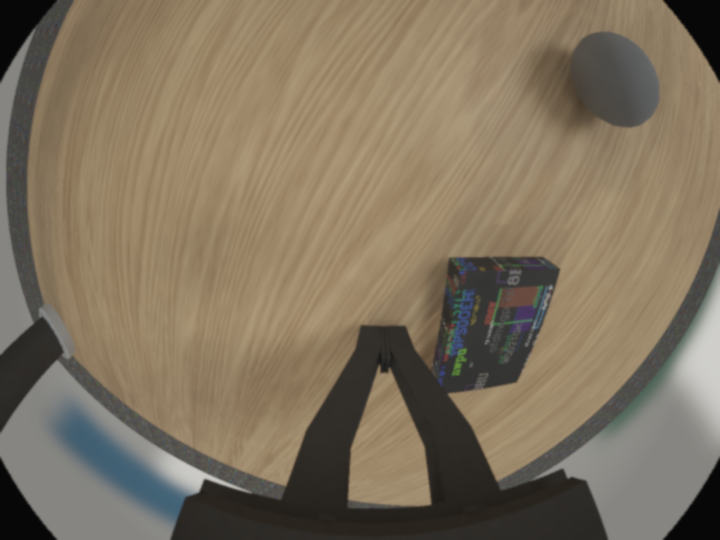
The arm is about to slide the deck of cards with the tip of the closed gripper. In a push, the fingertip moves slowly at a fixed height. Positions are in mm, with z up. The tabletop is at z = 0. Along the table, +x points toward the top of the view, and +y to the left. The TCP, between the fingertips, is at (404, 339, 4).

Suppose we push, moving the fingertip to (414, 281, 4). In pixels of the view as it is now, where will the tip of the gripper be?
(488, 316)

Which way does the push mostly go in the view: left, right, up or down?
right

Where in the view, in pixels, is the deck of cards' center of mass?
(491, 331)

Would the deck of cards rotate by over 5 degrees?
Yes.
